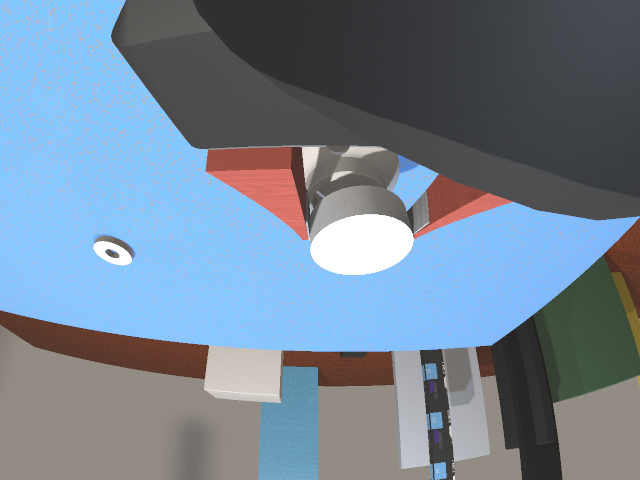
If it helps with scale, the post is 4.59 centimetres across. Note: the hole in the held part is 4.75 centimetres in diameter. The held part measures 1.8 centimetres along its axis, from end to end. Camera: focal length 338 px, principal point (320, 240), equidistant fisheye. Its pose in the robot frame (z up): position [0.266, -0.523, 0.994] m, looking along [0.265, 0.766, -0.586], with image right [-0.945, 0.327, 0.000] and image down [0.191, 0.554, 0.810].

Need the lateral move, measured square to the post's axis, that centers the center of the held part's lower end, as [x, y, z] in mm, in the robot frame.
[5.0, -2.5, 0.0]
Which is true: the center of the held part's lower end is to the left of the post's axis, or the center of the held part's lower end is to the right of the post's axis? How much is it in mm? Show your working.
Leading end at (358, 220), post at (346, 203)
Gap along the axis ≈ 11.4 mm
Pushed straight on, it lands at (356, 204)
Its miss has a component of 9.9 px to the right
Scale that way ≈ 1.82 px/mm
Offset = 9.9 / 1.82 = 5.4 mm
Final answer: Right, 5.4 mm
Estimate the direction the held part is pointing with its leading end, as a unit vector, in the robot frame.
[0.05, 0.00, -1.00]
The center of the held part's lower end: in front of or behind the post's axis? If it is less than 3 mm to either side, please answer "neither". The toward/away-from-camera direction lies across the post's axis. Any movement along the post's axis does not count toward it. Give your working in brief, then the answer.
Leading end at (358, 220), post at (346, 203)
Gap along the axis ≈ 11.4 mm
Pushed straight on, it lands at (356, 204)
Its miss has a component of 1.8 px away from the viewer
Scale that way ≈ 1.21 px/mm
Offset = 1.8 / 1.21 = 1.5 mm
Final answer: neither
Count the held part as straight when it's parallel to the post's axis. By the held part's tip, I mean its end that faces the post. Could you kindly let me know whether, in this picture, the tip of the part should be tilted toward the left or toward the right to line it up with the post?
The tip should be tilted toward the right.
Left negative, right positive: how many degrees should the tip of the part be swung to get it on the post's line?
3°
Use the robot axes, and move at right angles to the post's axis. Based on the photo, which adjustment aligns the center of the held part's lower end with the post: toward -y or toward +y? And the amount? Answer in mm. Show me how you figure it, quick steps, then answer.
Move to the right ≈ -5.5 mm, along [-0.98, 0.21, 0.00]
Move away from the viewer ≈ -1.5 mm, along [0.21, 0.98, 0.00]
y: -5.5 × 0.21 + -1.5 × 0.98 = -2.6 mm
Final answer: -y, 2.6 mm
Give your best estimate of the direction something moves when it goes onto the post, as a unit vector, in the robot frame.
[0.00, 0.00, -1.00]
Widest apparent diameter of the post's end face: 80 px
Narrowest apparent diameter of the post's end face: 54 px
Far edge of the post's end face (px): (349, 227)
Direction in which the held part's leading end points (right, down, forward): [-0.05, -0.80, 0.59]
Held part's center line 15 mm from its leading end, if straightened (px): (360, 243)
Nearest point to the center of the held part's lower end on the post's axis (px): (347, 219)
